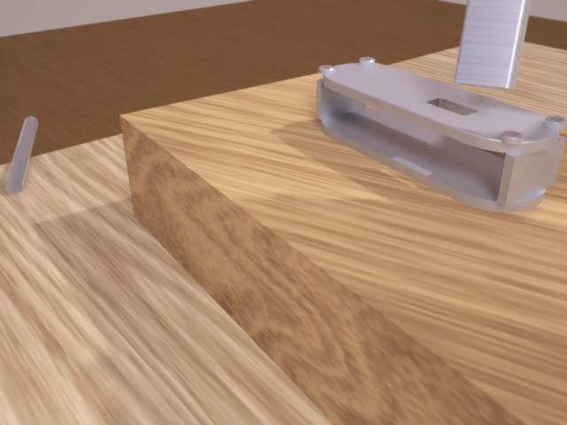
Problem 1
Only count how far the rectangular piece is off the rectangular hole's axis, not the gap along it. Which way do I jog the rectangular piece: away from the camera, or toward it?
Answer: away
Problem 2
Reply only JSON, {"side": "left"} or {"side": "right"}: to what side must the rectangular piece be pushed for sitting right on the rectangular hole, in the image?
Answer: {"side": "left"}
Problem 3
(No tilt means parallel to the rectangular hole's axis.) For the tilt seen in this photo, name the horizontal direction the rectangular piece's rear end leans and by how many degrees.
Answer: Right, 2°
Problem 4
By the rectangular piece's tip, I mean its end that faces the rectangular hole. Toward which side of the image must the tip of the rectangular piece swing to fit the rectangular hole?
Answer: Right
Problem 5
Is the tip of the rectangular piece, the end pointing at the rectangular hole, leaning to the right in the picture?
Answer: No
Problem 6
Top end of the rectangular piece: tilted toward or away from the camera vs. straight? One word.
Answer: away
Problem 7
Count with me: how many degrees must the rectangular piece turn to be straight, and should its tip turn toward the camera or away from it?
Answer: 19 degrees, away from the camera.
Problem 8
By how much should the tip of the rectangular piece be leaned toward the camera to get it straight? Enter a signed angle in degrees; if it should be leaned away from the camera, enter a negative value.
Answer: -19°
